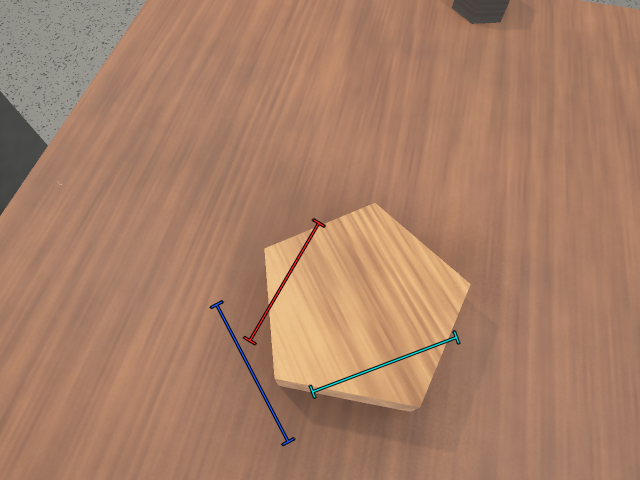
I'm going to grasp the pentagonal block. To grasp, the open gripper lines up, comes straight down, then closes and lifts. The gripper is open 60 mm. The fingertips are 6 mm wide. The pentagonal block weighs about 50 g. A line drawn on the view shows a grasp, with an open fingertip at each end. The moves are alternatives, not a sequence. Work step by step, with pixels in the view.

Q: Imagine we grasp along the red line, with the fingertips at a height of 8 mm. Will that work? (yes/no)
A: Open fingertips: [249, 340] and [318, 223]
Way in: clear.
The fingers overlap it by 10 mm from their tips.
They meet a corner or a slope.
That's too steep for friction to hold.
Answer: no

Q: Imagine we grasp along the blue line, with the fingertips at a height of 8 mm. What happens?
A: Open fingertips: [216, 304] and [288, 441]
Way in: clear.
Between the pads: nothing. They close 3 mm to the side of it.
Answer: The fingers miss it, and close on air.
